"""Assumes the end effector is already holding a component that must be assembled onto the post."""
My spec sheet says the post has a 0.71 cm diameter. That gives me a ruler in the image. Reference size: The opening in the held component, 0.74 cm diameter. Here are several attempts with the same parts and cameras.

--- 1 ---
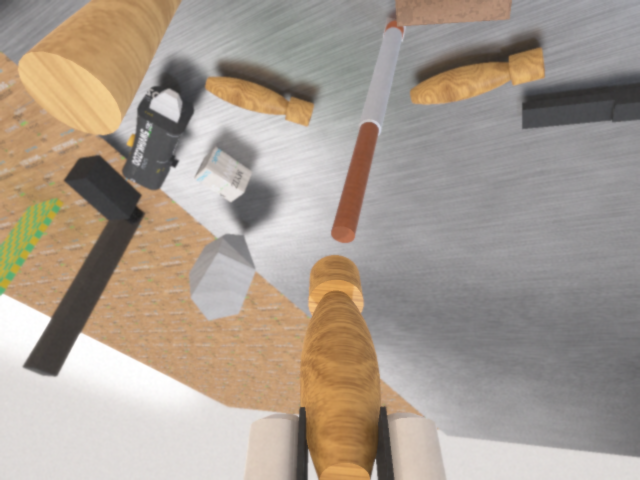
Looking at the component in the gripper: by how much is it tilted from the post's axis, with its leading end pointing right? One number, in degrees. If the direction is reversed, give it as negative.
-8.0
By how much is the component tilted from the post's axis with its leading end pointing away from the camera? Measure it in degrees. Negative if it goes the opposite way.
26.0
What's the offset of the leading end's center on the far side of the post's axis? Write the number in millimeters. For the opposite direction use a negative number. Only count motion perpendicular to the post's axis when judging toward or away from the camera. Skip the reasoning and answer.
1.5
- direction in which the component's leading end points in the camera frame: [0.00, -0.42, 0.91]
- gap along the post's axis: 14.0 mm

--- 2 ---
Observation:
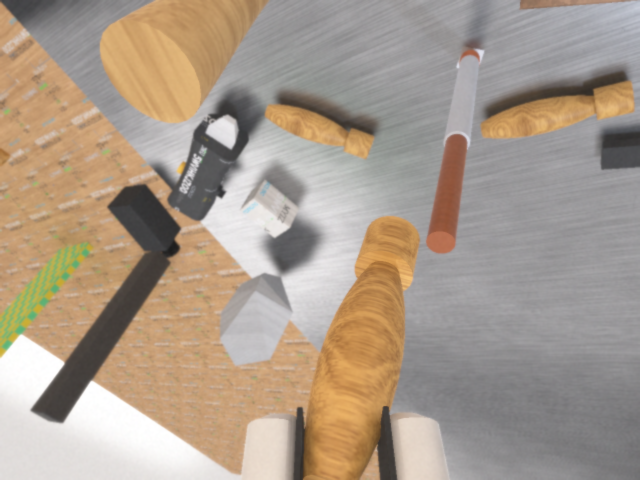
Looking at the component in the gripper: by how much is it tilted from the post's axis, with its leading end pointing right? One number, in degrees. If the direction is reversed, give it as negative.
-0.8
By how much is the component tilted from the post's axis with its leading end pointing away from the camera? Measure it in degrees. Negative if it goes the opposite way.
0.7
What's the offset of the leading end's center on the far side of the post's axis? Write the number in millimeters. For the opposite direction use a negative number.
0.5
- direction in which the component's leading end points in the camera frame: [0.27, -0.62, 0.73]
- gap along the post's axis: 1.1 mm

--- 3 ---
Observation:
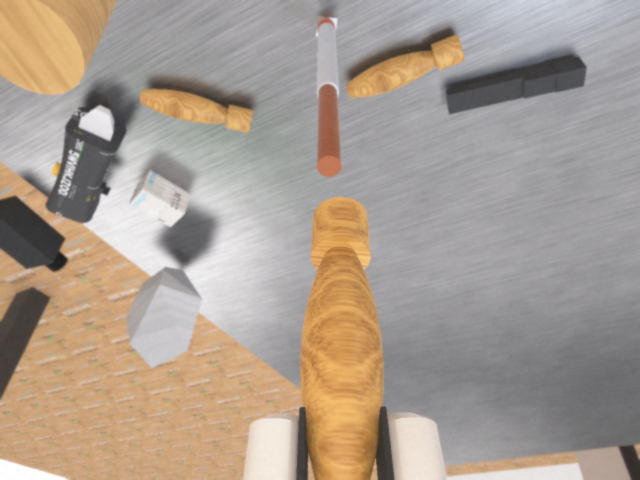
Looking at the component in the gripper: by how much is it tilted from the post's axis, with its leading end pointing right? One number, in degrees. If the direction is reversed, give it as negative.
1.3
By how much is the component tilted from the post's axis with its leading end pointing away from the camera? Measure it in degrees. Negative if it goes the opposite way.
-4.5
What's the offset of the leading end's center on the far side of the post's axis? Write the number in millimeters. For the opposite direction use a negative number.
-0.7
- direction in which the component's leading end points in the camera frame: [0.02, -0.72, 0.70]
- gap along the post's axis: 25.0 mm

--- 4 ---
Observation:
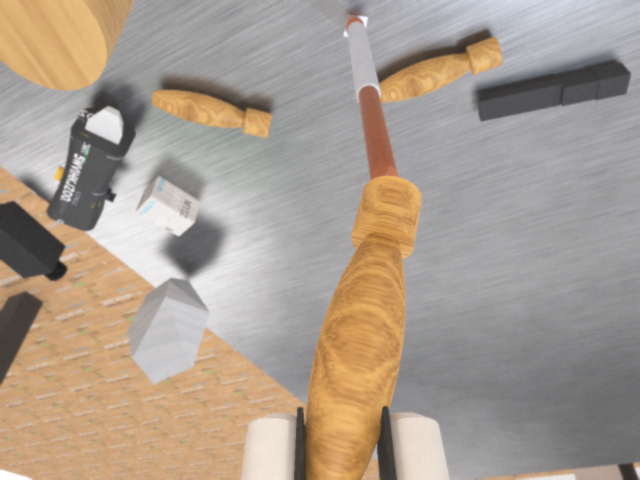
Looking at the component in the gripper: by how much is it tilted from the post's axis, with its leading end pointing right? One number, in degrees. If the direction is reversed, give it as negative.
17.5
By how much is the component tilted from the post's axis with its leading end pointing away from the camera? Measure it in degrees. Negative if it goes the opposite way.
-11.5
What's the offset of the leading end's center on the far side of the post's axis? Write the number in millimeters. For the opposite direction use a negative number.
-2.5
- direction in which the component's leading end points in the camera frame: [0.24, -0.80, 0.54]
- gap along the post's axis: 11.9 mm

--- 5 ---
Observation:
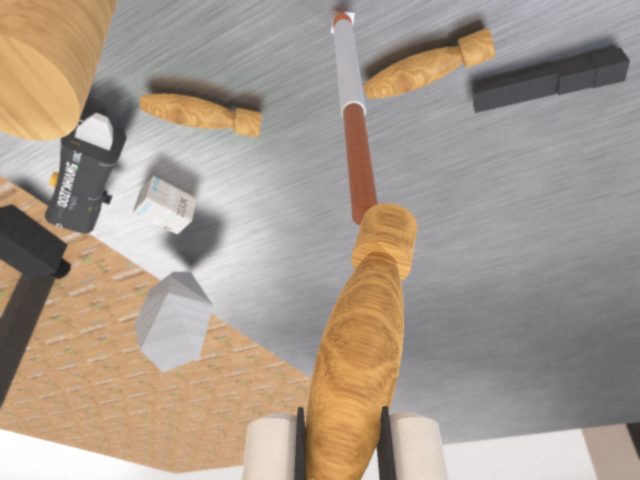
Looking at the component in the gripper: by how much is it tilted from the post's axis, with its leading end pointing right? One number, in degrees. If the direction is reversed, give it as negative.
15.1
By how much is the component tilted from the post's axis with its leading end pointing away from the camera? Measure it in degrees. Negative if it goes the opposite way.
3.0
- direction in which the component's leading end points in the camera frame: [0.25, -0.68, 0.69]
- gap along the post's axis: 4.1 mm
